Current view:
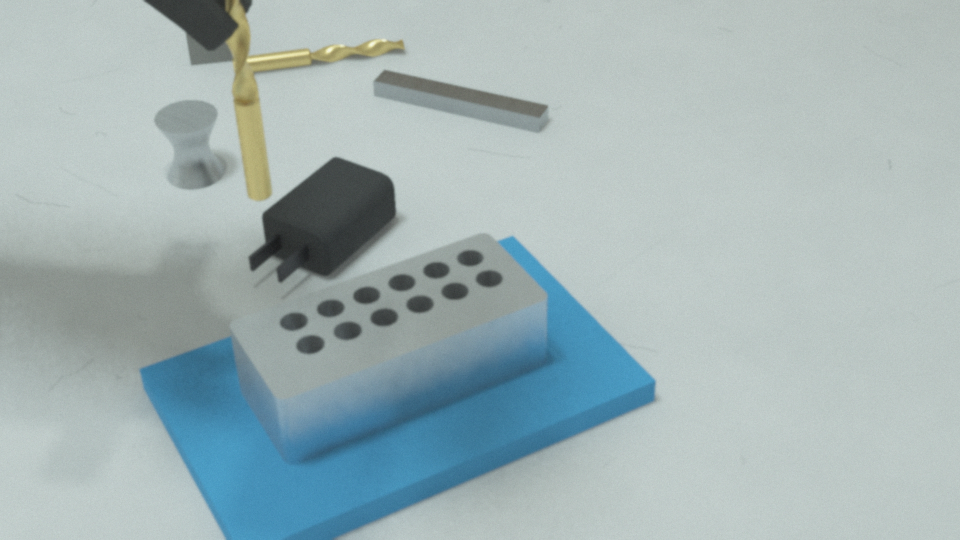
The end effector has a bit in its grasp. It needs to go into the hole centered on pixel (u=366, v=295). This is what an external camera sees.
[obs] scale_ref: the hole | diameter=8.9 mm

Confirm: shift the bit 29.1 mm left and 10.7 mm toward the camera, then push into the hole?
No. That move goes the wrong way. Shift the bit 29.1 mm right and 10.7 mm toward the camera. Then guide it straight in.
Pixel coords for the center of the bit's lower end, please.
(260, 195)
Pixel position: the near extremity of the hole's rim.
(368, 304)
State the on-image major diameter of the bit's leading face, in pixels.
20 px
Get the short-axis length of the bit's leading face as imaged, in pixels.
12 px
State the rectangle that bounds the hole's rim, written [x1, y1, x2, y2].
[352, 286, 380, 304]
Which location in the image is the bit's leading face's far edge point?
(259, 189)
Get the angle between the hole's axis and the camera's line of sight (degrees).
51 degrees
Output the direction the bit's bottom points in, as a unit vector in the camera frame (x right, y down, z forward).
[0.02, 0.78, 0.63]
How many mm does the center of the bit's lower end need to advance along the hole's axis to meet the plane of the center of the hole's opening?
35.2 mm
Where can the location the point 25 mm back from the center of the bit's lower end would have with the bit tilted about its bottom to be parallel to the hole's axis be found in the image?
(250, 125)
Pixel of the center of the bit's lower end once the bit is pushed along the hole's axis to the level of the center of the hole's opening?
(273, 285)
